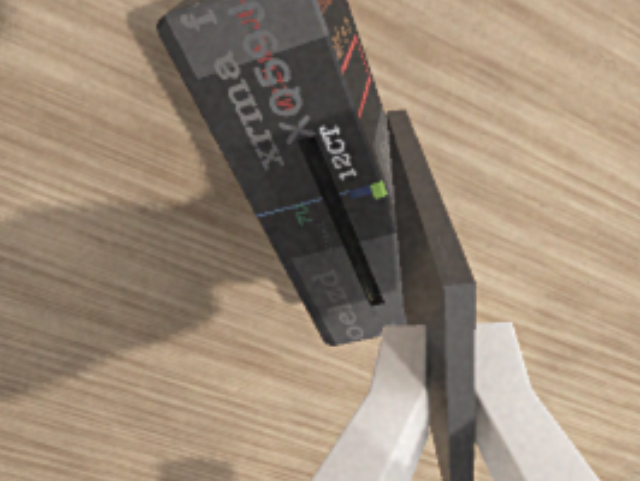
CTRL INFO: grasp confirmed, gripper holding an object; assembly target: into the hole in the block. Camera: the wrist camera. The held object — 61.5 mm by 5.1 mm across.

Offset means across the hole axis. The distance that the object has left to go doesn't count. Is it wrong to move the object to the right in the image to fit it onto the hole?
Yes
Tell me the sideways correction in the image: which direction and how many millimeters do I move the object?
Left, 16.9 mm
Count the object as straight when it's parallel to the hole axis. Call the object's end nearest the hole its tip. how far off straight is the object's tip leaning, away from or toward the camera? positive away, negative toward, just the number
+5.2°
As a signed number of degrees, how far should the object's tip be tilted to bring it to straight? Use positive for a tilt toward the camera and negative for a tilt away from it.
+5.2°
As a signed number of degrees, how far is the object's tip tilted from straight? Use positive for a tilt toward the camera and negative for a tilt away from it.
-5.2°
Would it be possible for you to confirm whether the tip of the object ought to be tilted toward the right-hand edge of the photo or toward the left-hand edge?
It ought to be tilted toward the right-hand edge.
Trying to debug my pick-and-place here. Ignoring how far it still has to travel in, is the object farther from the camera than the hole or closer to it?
Closer
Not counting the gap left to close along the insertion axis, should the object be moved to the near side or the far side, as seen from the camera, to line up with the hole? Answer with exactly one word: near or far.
far
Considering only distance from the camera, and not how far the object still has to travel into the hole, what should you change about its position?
Move it farther from the camera
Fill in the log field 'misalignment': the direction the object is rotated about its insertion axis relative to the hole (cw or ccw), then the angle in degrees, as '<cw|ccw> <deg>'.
cw 13.6
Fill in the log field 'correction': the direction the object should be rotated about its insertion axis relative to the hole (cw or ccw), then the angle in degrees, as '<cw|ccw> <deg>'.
ccw 13.6
